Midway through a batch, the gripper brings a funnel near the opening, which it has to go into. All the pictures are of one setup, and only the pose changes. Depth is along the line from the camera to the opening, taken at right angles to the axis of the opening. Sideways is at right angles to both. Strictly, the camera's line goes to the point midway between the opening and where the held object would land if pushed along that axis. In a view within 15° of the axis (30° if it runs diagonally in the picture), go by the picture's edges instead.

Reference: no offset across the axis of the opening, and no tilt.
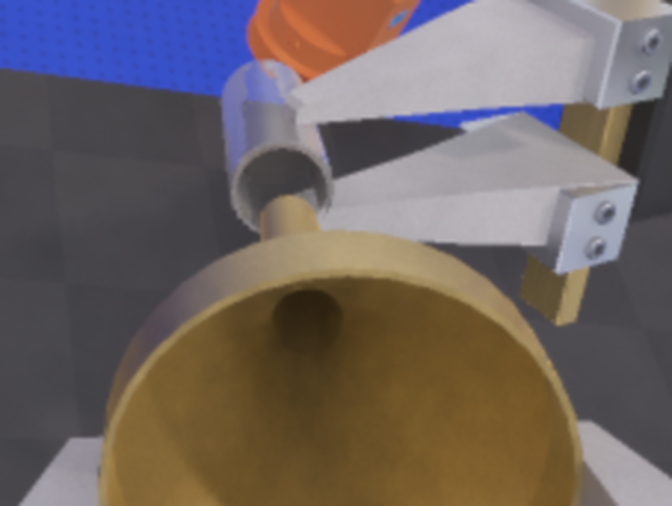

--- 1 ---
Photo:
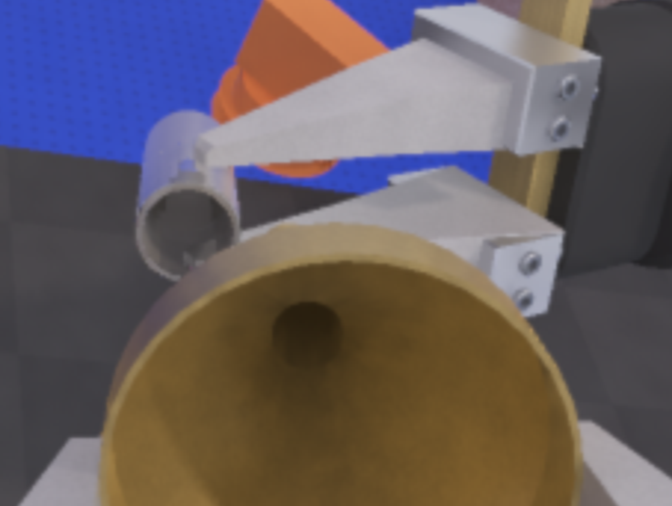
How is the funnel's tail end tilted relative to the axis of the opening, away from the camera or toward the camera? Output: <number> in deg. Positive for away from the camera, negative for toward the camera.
0
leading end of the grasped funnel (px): x=288, y=249
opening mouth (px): x=187, y=233
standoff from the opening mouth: 8.8 mm

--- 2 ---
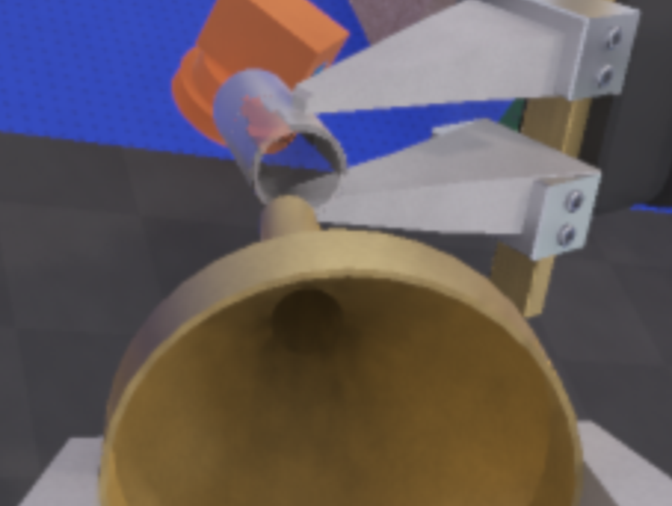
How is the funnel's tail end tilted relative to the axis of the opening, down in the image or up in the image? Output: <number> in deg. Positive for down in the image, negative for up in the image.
4
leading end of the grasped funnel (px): x=287, y=222
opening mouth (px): x=299, y=172
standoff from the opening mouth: 29.0 mm

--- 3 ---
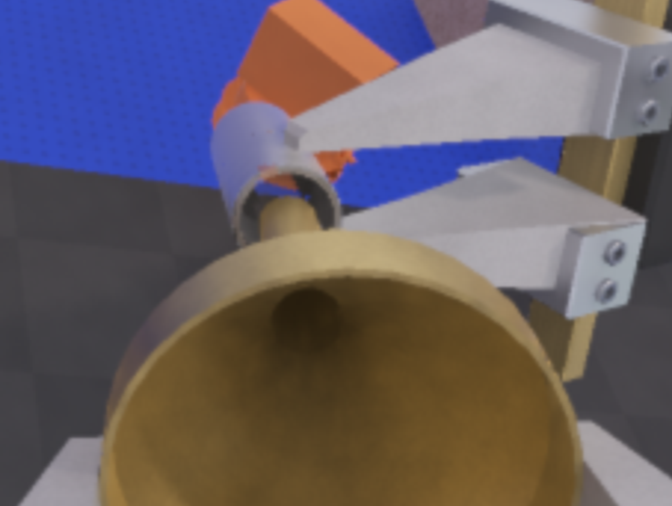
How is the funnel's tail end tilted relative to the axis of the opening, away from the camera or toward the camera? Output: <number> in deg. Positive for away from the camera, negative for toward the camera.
4
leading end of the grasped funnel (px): x=287, y=222
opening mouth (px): x=287, y=219
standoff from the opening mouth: 0.6 mm

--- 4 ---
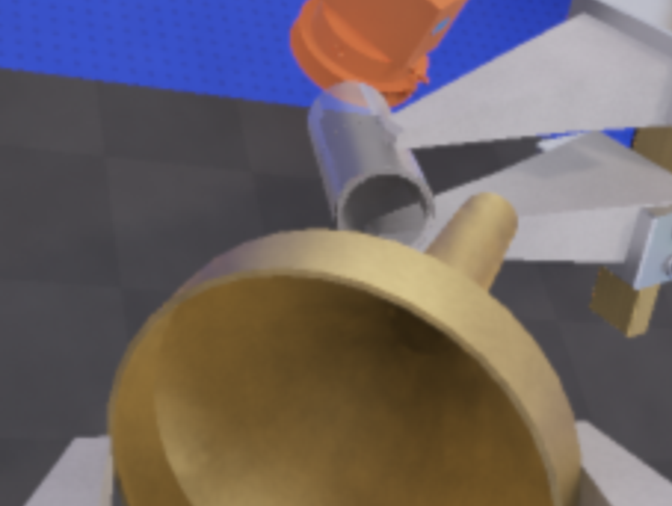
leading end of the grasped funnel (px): x=488, y=220
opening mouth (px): x=385, y=214
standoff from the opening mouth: 27.0 mm

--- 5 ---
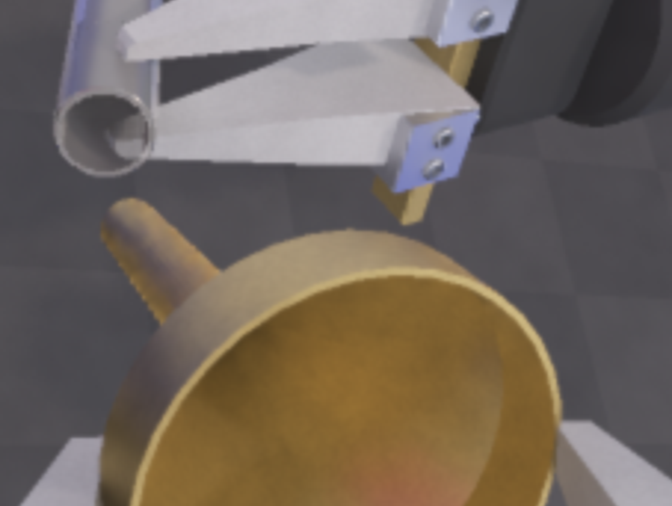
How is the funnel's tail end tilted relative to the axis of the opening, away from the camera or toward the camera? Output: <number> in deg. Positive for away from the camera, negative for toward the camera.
-13
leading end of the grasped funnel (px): x=128, y=226
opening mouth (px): x=104, y=133
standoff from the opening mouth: 25.3 mm

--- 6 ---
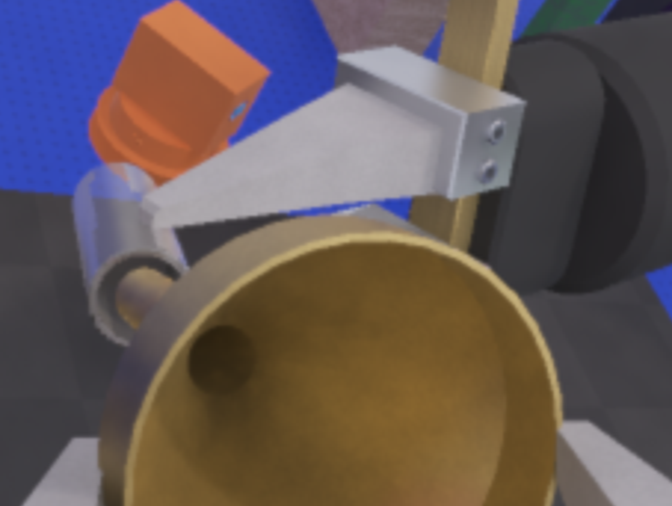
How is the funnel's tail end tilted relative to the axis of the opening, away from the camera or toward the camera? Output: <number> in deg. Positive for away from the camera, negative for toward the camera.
-3
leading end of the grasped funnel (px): x=142, y=296
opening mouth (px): x=142, y=299
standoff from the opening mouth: 7.3 mm

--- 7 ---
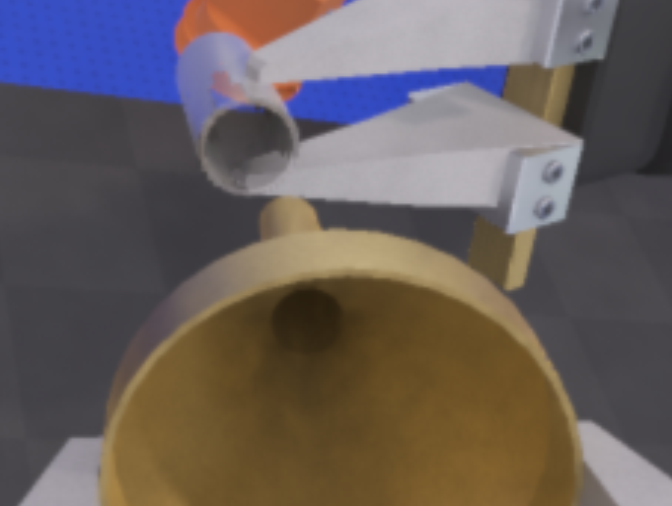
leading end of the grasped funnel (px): x=287, y=222
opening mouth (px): x=248, y=147
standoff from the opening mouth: 19.8 mm
